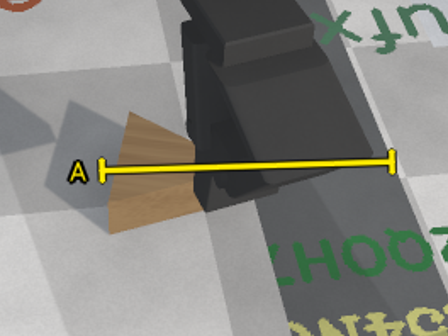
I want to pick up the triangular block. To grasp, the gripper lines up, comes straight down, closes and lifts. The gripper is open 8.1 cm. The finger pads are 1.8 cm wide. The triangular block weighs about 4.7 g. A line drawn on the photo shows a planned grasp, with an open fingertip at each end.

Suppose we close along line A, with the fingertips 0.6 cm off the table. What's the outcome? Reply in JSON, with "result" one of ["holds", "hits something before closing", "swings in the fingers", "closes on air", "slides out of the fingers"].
{"result": "holds"}
